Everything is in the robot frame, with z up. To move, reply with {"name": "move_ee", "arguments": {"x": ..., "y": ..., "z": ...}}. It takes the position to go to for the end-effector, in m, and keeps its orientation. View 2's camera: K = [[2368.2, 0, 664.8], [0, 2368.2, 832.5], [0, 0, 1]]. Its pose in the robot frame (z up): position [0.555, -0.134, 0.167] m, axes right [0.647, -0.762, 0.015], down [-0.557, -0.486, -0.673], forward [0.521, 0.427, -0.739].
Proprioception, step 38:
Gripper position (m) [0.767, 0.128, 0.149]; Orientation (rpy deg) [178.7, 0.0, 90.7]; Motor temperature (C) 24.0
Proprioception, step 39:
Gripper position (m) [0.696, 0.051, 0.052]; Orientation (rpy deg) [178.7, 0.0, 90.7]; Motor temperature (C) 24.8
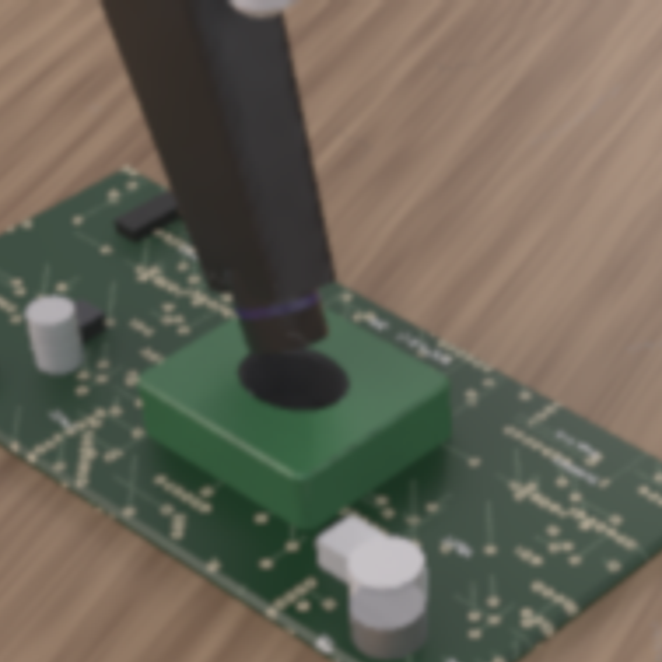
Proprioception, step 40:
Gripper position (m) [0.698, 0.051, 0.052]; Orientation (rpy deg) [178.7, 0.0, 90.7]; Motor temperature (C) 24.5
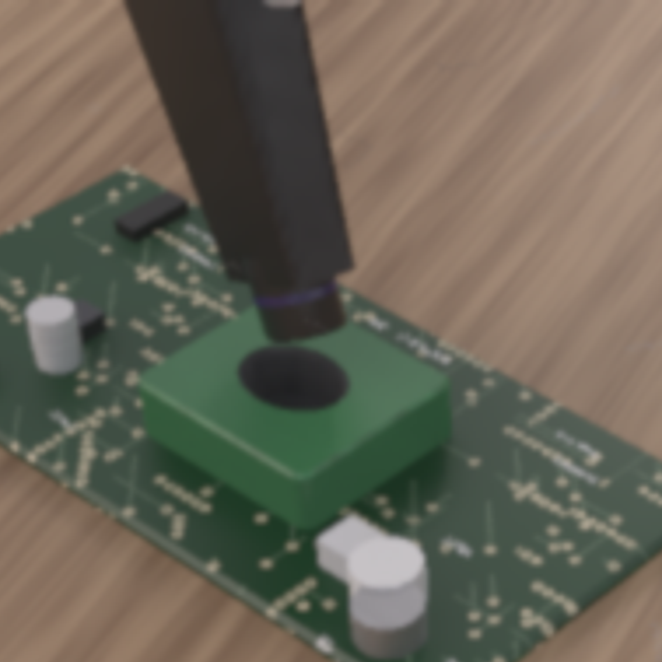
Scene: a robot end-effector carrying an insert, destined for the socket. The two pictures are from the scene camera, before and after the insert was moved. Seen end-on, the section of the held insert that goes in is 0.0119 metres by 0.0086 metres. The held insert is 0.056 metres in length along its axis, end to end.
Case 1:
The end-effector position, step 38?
[0.767, 0.128, 0.149]
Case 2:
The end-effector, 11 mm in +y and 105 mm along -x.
{"name": "move_ee", "arguments": {"x": 0.593, "y": 0.062, "z": 0.052}}
